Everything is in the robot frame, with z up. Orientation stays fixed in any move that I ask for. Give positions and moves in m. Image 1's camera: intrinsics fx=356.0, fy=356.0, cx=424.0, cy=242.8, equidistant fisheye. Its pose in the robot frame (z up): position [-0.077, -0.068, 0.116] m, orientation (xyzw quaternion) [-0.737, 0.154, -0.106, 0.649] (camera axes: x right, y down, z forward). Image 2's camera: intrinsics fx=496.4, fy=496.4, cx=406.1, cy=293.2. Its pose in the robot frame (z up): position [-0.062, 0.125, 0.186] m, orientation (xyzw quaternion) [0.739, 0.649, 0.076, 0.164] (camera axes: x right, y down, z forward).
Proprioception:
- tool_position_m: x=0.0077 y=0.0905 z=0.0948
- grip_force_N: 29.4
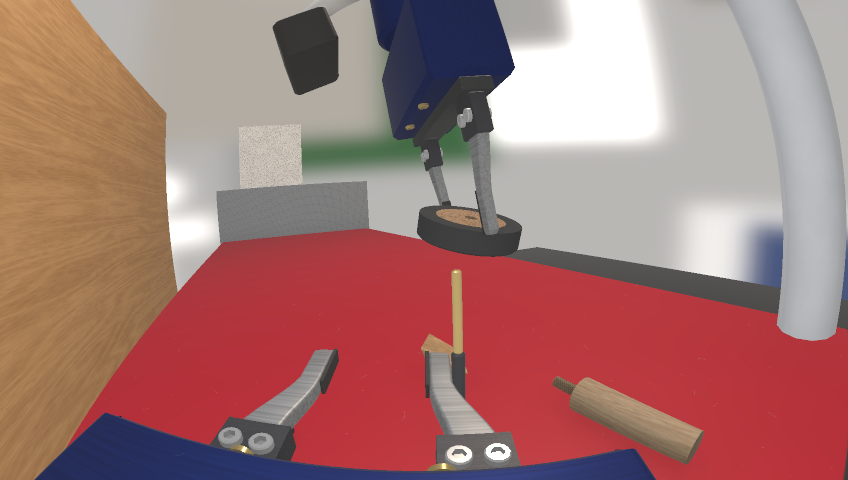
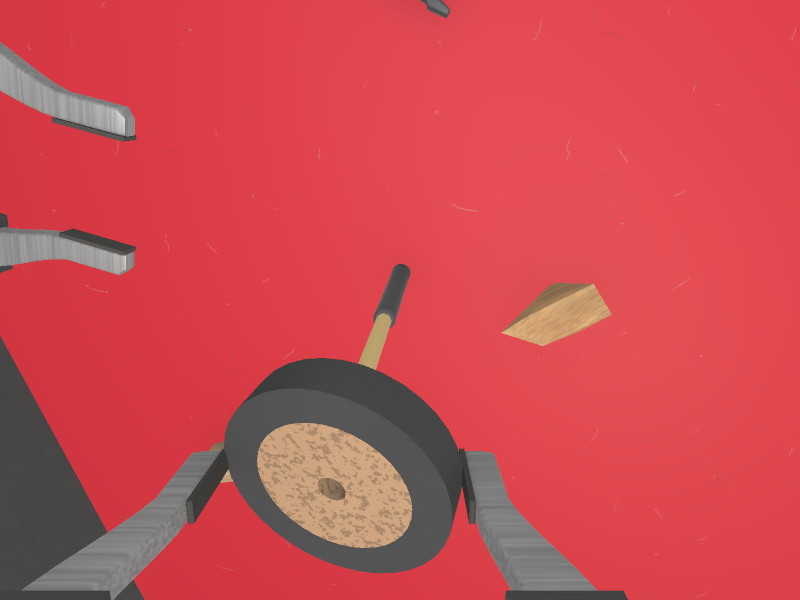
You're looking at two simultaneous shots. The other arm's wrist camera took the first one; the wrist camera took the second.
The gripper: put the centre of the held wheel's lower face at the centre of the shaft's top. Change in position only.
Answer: x=-0.0071 y=-0.0003 z=-0.0153
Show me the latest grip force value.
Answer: 29.4 N
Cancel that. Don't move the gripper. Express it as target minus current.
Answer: x=0.0000 y=0.0000 z=0.0000
